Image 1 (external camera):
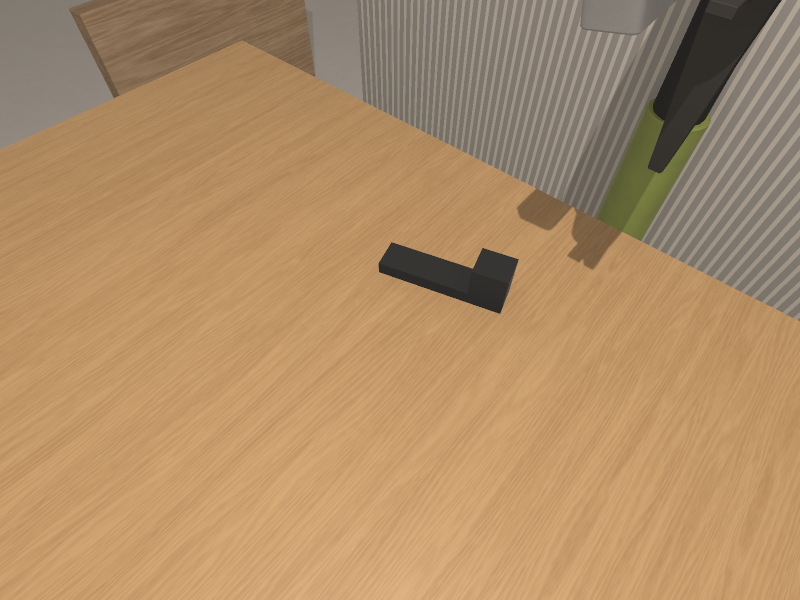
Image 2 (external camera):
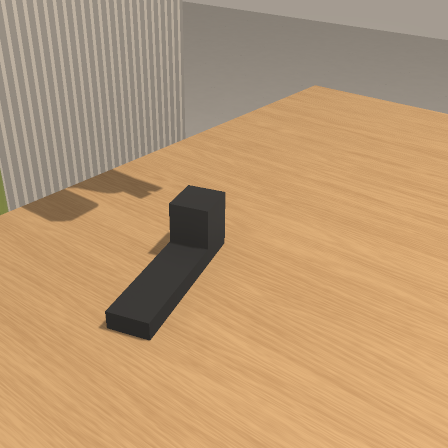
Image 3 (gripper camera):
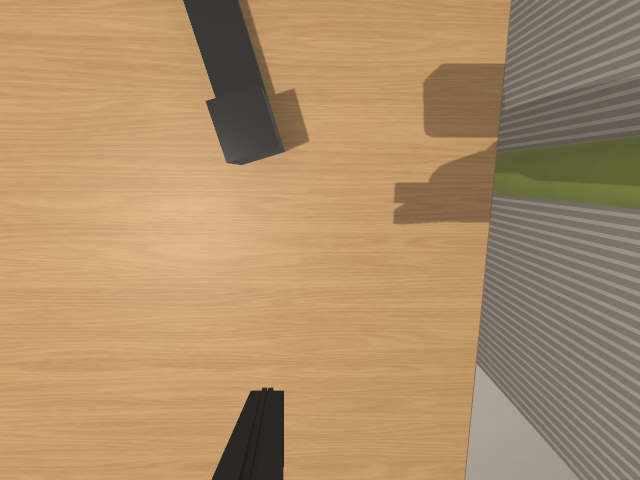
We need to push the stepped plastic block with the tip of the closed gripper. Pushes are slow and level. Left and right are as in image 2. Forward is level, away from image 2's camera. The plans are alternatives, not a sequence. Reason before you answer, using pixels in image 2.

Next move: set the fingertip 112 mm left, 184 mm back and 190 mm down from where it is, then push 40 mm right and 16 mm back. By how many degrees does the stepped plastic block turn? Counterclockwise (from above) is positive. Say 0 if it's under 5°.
Center of mass: (182, 250)
Path: (82, 308) to (133, 322)
Looking along the push, its line passes 87 mm right of the center of mass.
Pushing on the right turns it counterclockwise.
Answer: 14

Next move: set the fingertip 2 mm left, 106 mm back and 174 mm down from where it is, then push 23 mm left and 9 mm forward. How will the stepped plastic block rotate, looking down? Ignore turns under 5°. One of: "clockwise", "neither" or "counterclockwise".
Center of mass: (182, 250)
Path: (232, 237) to (205, 231)
Looking along the push, its line passes 26 mm right of the center of mass.
Pushing on the right turns it counterclockwise.
Answer: counterclockwise
